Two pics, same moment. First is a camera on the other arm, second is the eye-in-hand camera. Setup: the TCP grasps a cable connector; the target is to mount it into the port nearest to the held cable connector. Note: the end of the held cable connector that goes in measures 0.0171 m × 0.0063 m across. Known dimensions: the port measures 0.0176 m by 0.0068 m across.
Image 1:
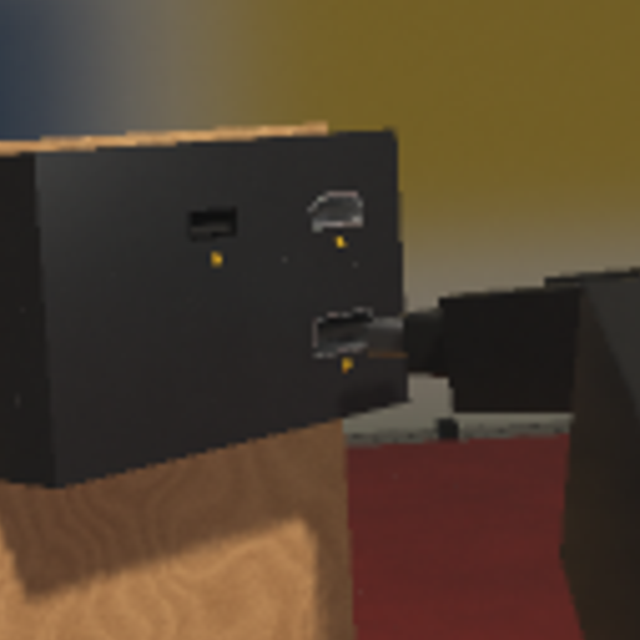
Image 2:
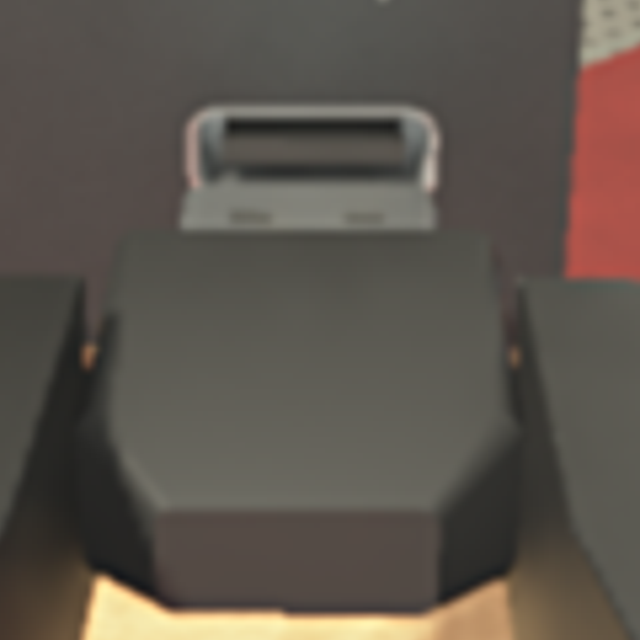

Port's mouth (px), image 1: (343, 332)
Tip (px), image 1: (392, 334)
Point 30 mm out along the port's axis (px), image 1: (471, 338)
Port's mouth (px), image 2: (312, 156)
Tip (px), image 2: (308, 224)
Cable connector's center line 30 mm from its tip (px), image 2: (300, 462)
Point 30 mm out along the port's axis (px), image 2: (305, 357)
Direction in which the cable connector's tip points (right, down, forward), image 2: [0.01, -0.47, 0.88]
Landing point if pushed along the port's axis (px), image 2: (311, 154)
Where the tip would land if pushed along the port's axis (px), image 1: (343, 331)
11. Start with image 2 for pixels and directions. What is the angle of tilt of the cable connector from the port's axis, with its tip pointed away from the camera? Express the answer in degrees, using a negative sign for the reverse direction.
0
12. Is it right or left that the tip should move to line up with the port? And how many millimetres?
Right, 0.1 mm
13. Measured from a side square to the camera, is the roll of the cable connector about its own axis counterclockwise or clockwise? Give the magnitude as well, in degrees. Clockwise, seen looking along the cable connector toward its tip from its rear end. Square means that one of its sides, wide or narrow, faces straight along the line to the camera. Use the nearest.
Counterclockwise, 2°
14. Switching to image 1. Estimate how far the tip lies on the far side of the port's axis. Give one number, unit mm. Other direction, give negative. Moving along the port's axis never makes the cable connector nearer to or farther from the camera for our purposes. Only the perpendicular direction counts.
-0.1
